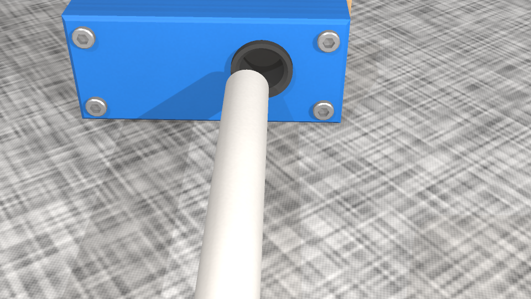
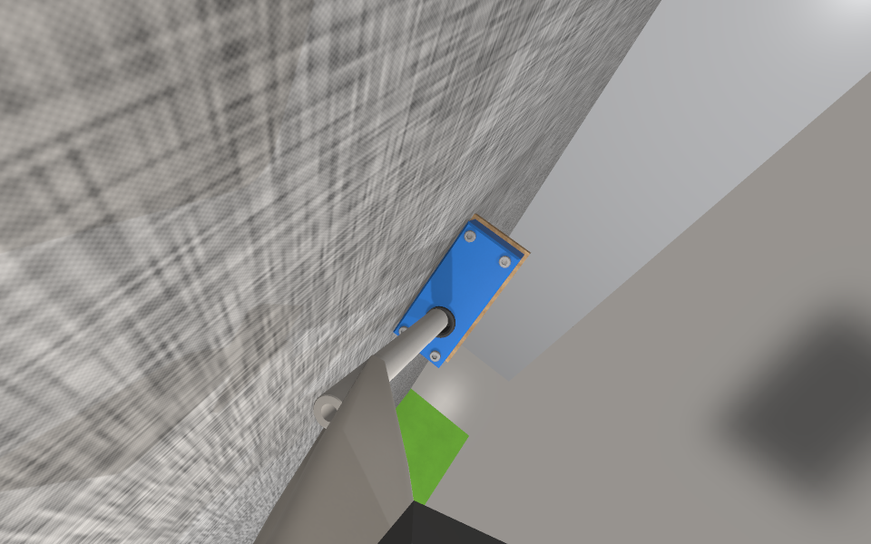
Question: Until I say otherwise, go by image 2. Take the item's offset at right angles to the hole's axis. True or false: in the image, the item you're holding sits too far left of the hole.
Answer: False
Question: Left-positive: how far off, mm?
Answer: -1.1 mm
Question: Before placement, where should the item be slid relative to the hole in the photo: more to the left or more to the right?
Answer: It should be slid more to the left.
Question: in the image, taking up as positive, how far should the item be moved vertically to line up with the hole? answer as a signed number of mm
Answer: -3.7 mm
